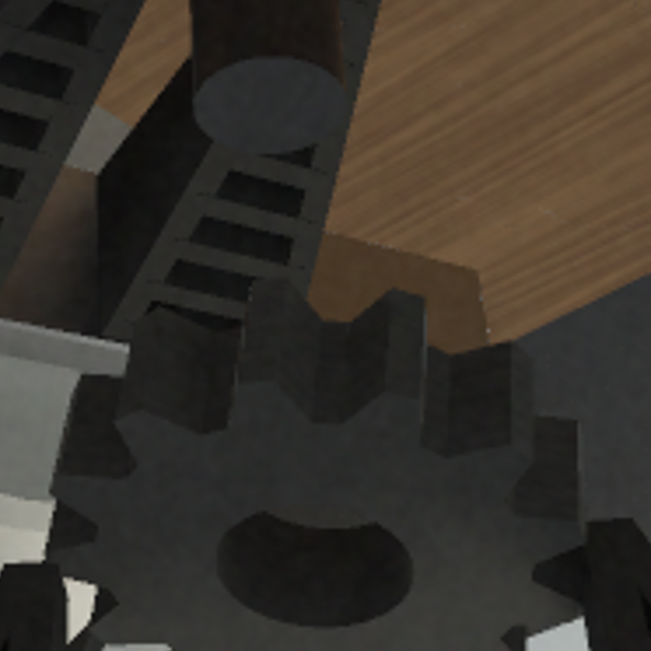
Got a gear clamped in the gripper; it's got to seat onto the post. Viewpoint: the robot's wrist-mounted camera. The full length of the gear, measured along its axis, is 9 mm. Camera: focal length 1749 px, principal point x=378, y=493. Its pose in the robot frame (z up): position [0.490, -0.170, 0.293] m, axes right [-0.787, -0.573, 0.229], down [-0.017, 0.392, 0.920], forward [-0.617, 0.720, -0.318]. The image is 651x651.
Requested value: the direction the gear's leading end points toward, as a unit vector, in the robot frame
[-0.43, 0.13, -0.90]
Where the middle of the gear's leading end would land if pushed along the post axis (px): x=301, y=146
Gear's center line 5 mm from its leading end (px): x=319, y=521
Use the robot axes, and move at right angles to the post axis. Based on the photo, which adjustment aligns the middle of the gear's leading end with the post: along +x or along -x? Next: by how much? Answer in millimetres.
4.7 mm +x
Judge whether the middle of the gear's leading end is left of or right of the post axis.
Right
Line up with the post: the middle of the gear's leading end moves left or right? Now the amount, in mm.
2.3 mm left
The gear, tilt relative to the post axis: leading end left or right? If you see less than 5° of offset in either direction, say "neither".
Right
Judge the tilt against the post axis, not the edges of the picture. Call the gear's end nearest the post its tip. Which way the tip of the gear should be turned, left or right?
It should be turned to the left.
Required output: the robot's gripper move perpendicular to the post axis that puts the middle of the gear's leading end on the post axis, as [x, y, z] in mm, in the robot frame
[4.7, -3.0, -0.9]
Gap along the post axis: 29.2 mm
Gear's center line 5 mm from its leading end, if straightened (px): x=328, y=530
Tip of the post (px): x=270, y=107
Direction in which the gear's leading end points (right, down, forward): [0.06, -0.77, 0.64]
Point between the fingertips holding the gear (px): x=321, y=560
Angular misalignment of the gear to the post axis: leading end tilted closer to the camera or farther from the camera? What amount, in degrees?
14.5° farther
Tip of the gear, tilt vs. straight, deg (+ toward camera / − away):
-14.5°
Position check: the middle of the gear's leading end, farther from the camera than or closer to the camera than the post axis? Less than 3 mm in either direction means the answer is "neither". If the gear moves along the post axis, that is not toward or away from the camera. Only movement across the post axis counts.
Farther
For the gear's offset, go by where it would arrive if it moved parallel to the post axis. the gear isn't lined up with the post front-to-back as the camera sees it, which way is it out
back, away from the camera
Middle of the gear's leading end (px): x=324, y=468
